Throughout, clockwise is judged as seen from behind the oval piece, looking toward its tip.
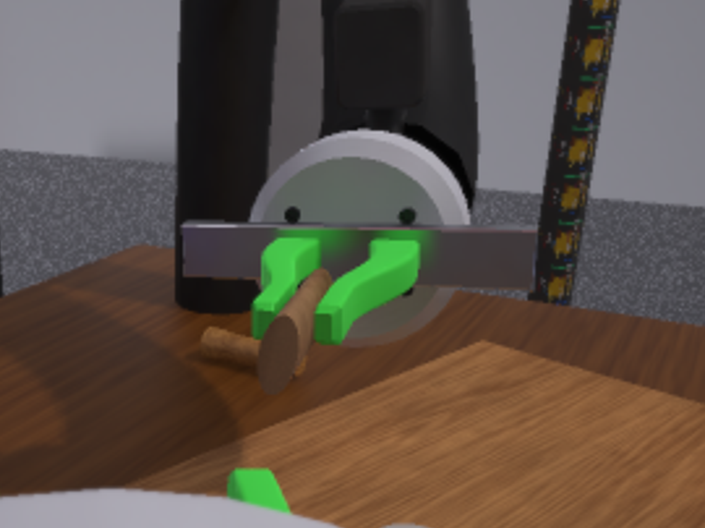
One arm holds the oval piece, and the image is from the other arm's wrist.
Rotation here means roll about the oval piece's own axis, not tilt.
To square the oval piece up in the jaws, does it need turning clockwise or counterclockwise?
clockwise
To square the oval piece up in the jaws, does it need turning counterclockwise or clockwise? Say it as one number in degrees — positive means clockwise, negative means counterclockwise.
12
